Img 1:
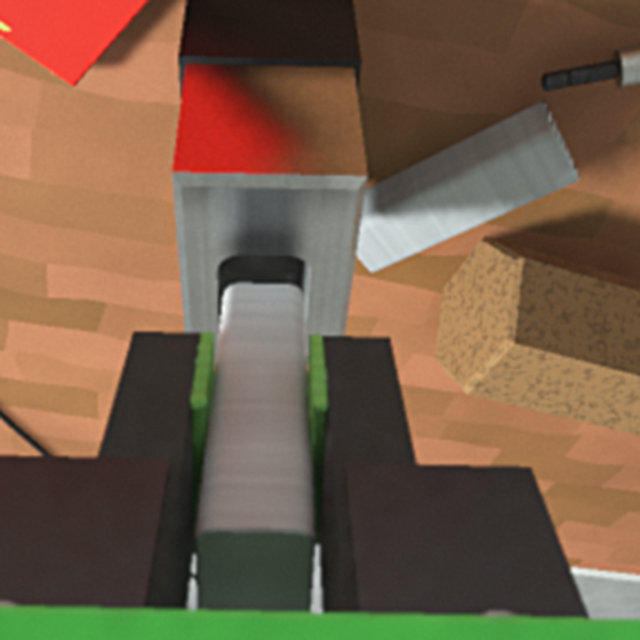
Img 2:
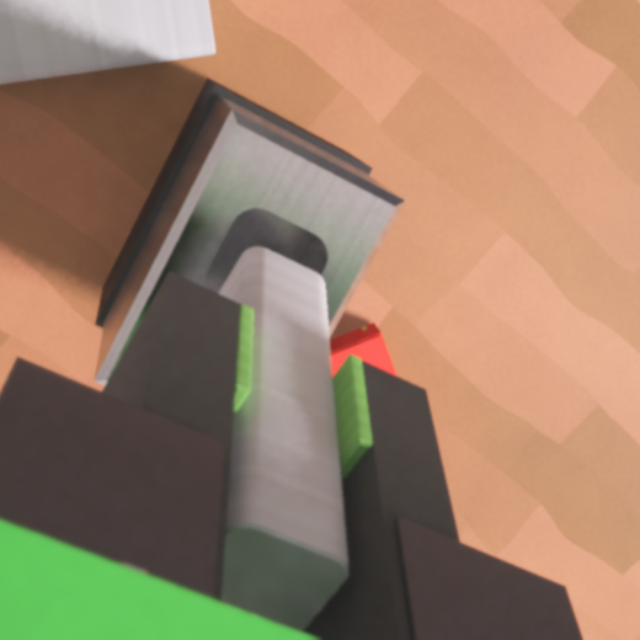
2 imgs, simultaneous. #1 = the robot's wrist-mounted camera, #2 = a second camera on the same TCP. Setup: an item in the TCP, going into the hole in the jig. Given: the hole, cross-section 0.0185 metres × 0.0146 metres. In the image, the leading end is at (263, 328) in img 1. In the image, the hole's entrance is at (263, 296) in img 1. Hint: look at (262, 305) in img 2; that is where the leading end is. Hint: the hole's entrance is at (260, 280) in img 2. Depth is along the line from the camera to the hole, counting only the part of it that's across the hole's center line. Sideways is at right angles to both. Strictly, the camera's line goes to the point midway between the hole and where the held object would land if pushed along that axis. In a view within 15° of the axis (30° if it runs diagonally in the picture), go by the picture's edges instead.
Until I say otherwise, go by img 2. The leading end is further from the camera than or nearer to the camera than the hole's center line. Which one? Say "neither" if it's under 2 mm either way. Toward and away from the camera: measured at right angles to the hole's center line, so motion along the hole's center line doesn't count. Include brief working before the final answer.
Img 2: leading end at (262, 305), hole at (260, 280)
Img 1: leading end at (263, 328), hole at (263, 296)
Let g be the gap along the axis, d the offset away from img 2's camera, and s the offset to the right in img 2
s ≈ -1.0 mm
In img 2 it looks 3.1 mm out along the axis: 0.28 g + 0.96 d + 0.01 s = 3.1
In img 1 it looks 4.8 mm out along the axis: 0.73 g - 0.46 d + 0.5 s = 4.8
Solving: g = 7.9 mm, d = 0.9 mm
=> neither

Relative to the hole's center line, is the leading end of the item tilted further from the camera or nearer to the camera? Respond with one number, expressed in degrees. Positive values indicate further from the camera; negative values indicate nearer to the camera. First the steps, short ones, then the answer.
Leading end at (262, 305)
30 mm back along its center line: (257, 458)
If it were straight, that would be at (294, 390)
The difference has a component of 55.5 px further from the camera
At about 9.01 px/mm, that's 55.5 / 9.01 = 6.2 mm
Its back end leans asin(6.2 / 30) = 12° that way, so its leading end points nearer to the camera
=> -12

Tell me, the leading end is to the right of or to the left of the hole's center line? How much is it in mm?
Left, 1.0 mm

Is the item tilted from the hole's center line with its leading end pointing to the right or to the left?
Right
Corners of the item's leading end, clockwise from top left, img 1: (223, 282), (304, 284), (300, 371), (224, 370)
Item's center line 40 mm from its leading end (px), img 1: (256, 524)
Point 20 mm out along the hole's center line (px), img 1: (262, 399)
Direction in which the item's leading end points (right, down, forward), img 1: [0.01, -0.51, 0.86]
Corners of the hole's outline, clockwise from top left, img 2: (244, 198), (337, 245), (275, 359), (183, 316)
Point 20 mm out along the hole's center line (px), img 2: (278, 324)
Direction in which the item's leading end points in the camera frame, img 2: [0.01, -0.51, 0.86]
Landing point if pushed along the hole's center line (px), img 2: (255, 289)
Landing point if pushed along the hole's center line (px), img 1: (263, 290)

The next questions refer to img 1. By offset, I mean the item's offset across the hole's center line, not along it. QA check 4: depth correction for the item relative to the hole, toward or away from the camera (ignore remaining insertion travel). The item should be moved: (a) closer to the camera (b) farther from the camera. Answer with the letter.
b

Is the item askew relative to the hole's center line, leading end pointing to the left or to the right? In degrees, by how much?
Right, 1°
